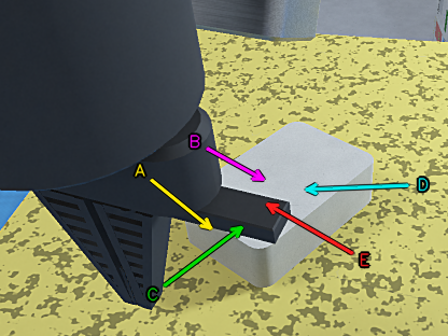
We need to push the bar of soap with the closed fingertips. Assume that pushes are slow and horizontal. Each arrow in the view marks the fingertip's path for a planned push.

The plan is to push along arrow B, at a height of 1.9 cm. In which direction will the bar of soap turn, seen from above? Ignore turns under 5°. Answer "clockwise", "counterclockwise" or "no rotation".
no rotation
